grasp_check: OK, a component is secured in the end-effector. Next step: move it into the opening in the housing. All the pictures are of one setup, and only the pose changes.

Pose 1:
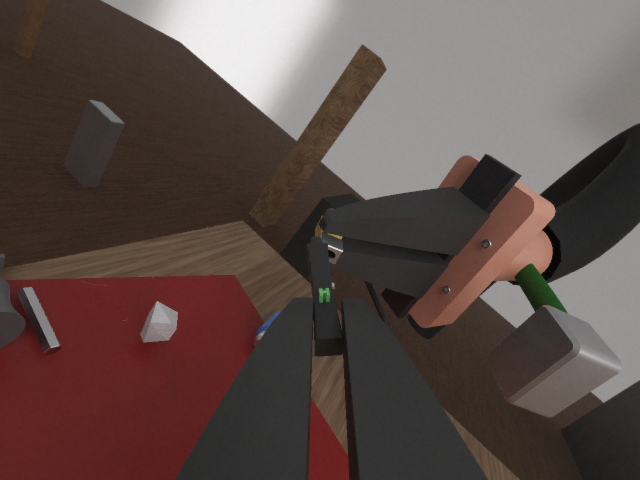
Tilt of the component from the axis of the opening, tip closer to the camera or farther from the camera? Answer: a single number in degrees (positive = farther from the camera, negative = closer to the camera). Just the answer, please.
-3

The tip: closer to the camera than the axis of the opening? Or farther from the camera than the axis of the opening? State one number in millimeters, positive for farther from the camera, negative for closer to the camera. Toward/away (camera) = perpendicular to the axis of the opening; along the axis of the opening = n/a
-7

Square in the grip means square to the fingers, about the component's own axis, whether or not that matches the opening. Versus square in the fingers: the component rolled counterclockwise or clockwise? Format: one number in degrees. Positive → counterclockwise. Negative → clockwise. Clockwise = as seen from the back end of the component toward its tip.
0

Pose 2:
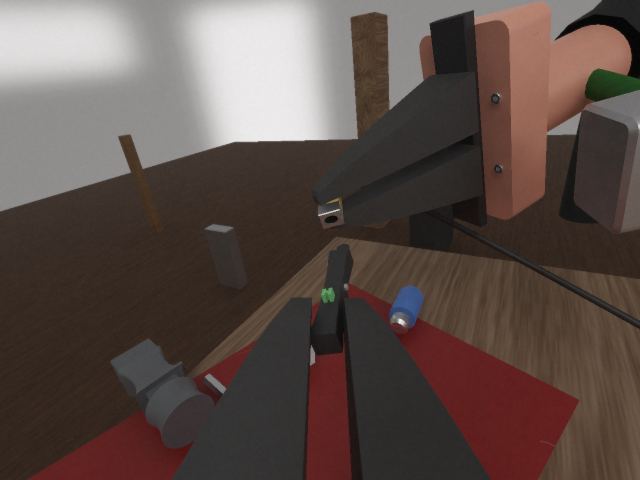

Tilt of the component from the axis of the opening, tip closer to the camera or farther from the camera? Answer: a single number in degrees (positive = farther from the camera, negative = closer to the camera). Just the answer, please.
3

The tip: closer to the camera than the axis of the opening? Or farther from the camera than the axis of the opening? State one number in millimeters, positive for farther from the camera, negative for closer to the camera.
4

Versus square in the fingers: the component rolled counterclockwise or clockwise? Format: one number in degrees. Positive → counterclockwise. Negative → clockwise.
19

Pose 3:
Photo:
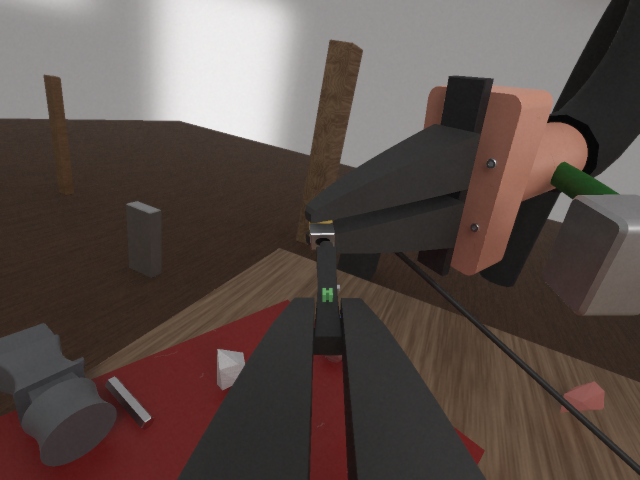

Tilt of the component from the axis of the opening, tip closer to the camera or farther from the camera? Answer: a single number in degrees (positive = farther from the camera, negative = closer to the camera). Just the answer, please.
-1

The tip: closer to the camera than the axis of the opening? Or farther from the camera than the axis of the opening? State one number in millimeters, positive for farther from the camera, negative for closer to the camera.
0

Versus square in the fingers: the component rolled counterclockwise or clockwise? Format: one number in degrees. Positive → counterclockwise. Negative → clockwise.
1

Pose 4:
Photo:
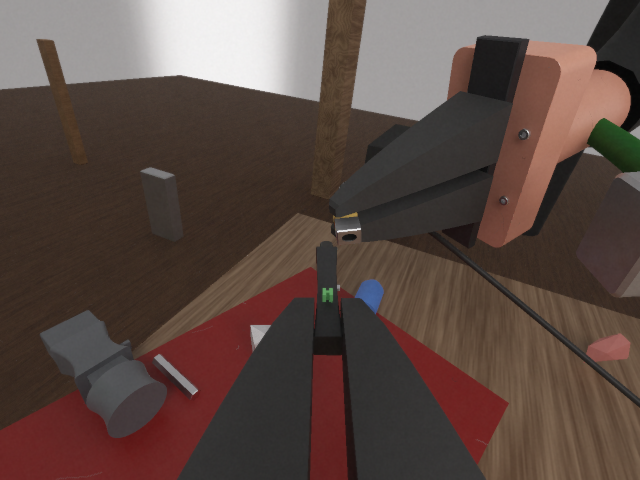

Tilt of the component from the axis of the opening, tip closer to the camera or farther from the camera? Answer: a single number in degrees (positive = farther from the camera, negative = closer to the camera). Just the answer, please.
7

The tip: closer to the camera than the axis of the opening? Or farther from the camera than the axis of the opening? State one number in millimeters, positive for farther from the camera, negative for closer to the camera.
0

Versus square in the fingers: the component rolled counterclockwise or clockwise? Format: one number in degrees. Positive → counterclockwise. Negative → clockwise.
0

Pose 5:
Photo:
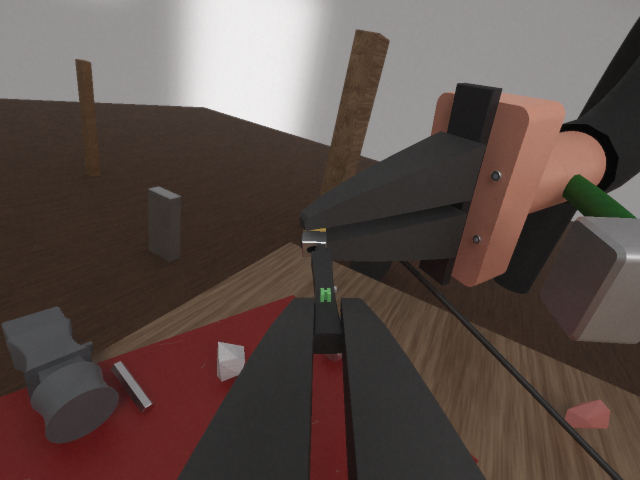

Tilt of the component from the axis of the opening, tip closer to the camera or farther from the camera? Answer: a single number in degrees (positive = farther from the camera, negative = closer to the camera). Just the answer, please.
4

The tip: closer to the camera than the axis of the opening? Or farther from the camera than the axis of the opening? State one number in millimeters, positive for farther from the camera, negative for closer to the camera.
-1

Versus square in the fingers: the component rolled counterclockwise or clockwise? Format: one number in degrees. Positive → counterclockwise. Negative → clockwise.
0

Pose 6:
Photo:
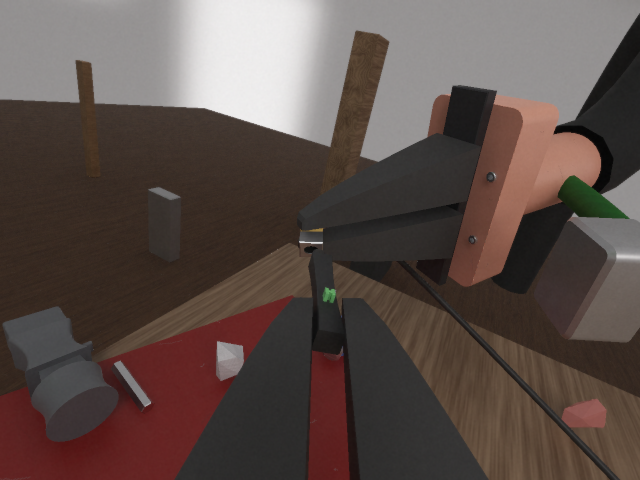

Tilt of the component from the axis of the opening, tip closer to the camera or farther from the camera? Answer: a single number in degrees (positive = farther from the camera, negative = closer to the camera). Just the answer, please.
6

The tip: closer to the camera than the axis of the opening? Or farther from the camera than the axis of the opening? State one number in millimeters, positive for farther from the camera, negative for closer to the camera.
-1

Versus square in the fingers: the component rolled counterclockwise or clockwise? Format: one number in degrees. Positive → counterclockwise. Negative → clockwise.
-15

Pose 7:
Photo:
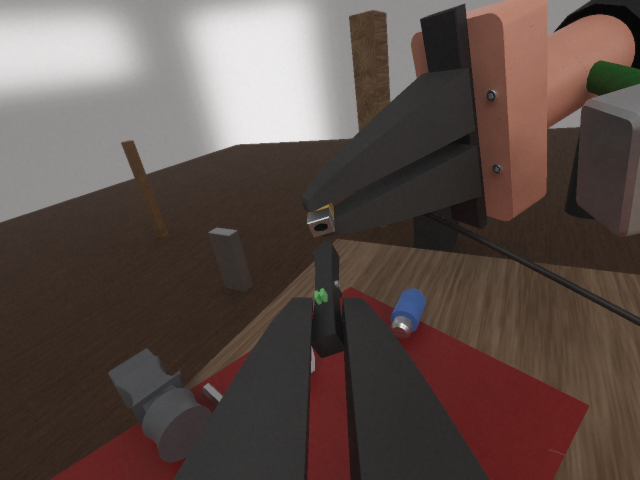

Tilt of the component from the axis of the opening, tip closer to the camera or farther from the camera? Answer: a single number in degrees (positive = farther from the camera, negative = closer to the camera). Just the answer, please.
0

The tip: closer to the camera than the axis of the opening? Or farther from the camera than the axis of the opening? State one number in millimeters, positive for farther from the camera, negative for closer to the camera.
3

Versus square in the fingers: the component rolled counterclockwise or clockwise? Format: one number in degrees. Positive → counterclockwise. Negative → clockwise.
28

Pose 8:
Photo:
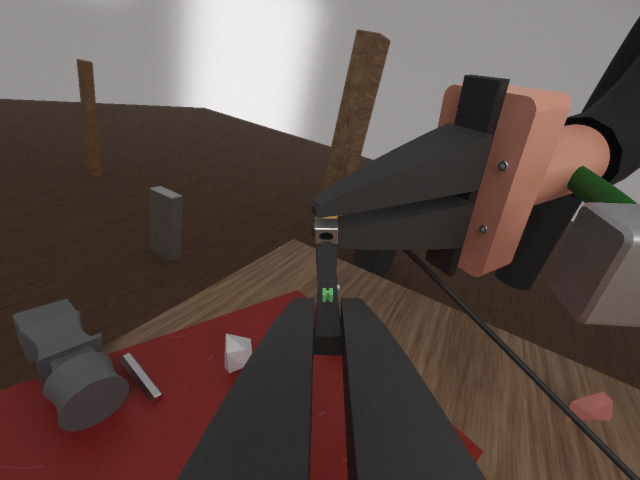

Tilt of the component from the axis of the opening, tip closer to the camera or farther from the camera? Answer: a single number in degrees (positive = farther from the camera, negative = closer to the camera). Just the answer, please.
0

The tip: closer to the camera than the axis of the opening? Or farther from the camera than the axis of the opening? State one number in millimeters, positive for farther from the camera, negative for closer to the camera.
0

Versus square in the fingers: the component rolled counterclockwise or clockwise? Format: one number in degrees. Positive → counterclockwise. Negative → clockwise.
0
